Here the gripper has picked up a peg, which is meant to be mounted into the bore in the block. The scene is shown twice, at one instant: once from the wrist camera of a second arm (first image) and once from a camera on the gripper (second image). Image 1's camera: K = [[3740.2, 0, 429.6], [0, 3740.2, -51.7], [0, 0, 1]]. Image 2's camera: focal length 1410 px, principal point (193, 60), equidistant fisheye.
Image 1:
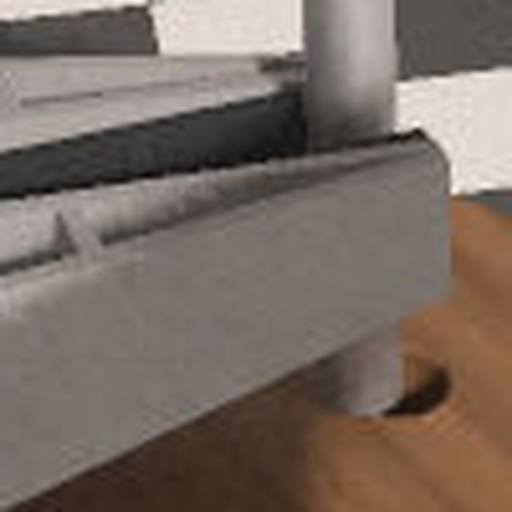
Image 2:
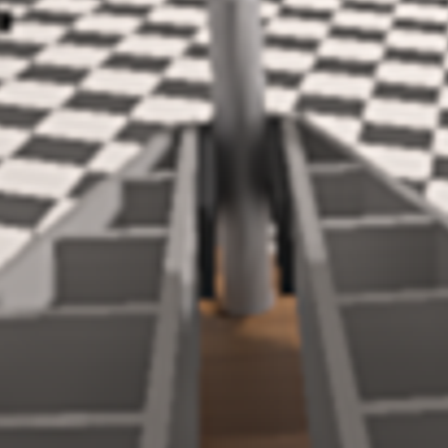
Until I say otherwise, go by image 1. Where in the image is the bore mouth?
(400, 381)
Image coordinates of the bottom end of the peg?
(360, 397)
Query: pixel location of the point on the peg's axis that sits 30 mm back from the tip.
(349, 50)
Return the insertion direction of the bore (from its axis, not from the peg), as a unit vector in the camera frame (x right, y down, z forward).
[0.01, 0.81, 0.58]
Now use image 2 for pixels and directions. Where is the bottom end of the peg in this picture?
(248, 309)
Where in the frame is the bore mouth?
(230, 305)
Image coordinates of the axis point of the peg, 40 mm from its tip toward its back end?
(233, 5)
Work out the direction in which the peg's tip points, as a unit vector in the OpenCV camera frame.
[0.05, 0.97, 0.25]
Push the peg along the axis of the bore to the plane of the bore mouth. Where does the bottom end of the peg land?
(247, 320)
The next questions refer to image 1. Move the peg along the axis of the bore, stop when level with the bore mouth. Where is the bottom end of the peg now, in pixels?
(361, 413)
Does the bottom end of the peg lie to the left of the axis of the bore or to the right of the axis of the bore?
Left
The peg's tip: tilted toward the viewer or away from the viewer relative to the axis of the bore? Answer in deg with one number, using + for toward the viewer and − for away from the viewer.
6.5
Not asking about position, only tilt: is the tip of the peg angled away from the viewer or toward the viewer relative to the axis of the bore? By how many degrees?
Toward, 6.5°
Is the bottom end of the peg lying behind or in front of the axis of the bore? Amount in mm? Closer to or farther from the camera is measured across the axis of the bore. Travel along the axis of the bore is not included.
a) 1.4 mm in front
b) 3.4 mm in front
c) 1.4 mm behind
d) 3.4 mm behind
b
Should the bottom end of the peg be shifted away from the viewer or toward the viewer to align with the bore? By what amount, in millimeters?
Away, 3.4 mm
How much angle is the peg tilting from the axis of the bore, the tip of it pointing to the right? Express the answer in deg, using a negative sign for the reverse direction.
0.1
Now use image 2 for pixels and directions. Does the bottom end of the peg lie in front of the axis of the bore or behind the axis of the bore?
In front
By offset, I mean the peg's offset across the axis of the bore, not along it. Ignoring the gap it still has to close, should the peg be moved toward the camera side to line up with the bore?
No
